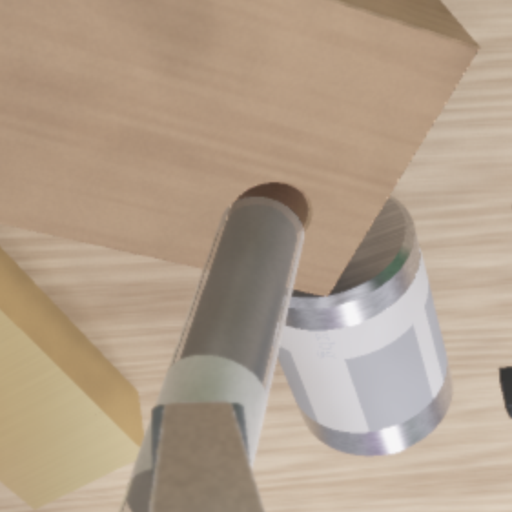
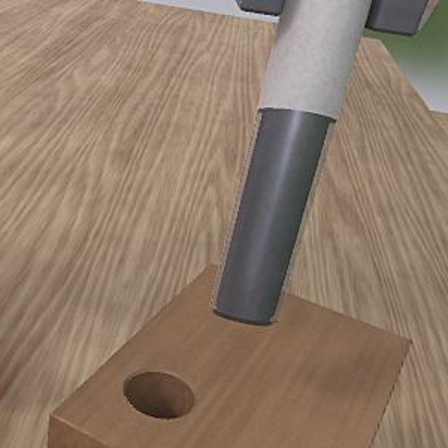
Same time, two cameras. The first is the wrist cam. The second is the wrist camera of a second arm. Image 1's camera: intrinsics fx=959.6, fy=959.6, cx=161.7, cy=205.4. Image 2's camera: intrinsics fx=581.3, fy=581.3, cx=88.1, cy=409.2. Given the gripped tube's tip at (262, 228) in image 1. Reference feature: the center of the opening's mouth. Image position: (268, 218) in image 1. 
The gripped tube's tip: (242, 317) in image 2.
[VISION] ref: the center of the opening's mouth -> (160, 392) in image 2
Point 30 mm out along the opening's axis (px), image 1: (306, 326)
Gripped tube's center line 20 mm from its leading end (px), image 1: (239, 307)
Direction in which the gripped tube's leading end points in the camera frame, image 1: [0.25, -0.58, 0.78]
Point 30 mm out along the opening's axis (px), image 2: (190, 274)
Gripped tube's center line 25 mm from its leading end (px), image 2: (276, 189)
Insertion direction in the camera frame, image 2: [-0.10, 0.72, 0.69]
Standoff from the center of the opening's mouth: 19 mm
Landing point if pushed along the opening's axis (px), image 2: (218, 387)
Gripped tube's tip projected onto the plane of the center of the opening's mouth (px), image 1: (240, 164)

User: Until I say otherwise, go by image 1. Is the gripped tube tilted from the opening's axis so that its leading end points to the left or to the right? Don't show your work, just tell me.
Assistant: Right

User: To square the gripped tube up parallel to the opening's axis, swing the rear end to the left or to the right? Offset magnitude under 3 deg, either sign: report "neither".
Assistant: Right

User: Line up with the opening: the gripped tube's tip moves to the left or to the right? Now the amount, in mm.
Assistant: 2 mm right

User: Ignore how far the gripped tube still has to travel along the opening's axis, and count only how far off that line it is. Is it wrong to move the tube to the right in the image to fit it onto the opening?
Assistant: No

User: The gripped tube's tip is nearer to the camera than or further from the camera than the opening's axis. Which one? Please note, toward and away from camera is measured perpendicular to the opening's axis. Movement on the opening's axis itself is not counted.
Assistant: Nearer
